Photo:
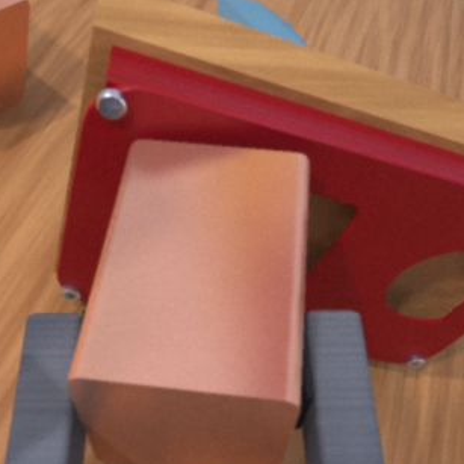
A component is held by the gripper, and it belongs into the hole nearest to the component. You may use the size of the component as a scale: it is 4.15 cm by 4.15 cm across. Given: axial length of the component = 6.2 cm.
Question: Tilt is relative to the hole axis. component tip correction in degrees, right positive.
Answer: -5.6

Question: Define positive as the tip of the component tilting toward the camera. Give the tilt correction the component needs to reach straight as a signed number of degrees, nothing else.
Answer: 2.0

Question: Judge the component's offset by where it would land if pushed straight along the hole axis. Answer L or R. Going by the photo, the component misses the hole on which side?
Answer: L

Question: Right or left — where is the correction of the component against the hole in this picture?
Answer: Right

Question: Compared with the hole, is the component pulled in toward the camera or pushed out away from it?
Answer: Pulled in

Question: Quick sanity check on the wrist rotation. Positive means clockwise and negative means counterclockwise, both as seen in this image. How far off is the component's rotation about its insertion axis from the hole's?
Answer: -17.7°
